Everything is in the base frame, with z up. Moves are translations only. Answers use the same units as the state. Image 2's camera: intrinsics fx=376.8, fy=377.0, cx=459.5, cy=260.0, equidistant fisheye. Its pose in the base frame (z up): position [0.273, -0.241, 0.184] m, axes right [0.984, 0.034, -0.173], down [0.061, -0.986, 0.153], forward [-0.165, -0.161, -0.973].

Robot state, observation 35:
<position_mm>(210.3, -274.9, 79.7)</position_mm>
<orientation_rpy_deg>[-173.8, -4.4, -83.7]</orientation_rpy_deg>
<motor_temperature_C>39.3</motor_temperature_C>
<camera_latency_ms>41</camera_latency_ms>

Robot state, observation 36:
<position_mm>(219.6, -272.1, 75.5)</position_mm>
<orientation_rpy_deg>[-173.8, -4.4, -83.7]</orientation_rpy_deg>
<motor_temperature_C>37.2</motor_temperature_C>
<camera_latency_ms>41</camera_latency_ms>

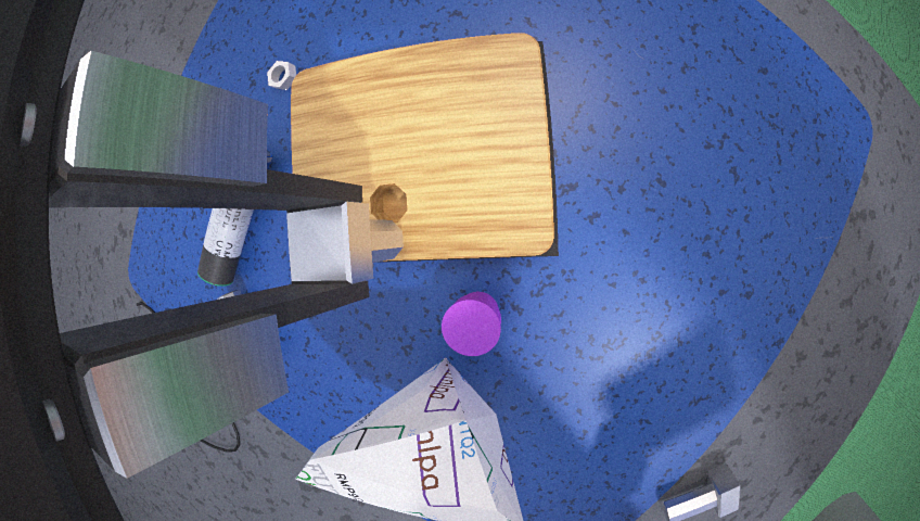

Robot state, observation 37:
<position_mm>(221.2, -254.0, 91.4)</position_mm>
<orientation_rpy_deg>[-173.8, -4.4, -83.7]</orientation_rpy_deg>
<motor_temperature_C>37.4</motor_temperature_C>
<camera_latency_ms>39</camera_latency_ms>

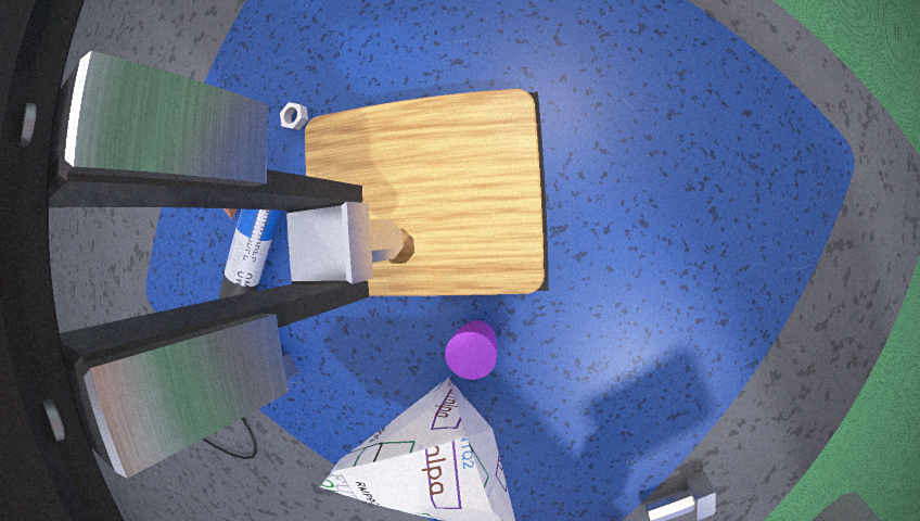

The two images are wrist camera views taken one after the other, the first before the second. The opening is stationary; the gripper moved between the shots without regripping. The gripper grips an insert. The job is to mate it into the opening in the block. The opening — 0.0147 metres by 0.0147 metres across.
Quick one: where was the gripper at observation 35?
(210.3, -274.9, 79.7)
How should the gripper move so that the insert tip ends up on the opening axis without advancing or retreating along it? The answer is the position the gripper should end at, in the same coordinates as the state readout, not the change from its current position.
(216.8, -259.4, 91.4)
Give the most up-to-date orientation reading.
[-173.8, -4.4, -83.7]
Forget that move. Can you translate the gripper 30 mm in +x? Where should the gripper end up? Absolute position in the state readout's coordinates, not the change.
(251.2, -254.0, 91.4)
